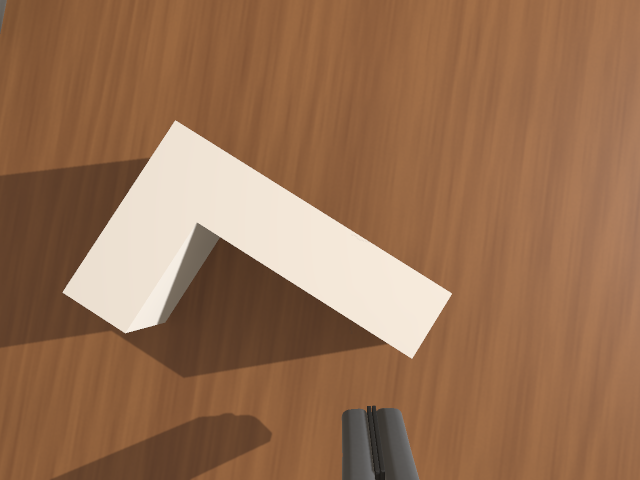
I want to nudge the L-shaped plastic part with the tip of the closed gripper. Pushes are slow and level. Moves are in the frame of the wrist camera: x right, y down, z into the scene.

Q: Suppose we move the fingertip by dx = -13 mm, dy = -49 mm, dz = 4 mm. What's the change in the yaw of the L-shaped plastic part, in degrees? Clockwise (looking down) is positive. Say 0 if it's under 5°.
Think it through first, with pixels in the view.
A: The push goes from [371, 420] to [314, 212].
In the view, it goes mostly up.
The center of mass is at [254, 247].
The push's line passes right of the center of mass.
Pushing up, right of the center of mass, turns it counterclockwise.
Answer: -35

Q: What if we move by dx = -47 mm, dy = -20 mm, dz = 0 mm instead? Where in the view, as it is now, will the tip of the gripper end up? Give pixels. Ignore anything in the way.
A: [172, 336]
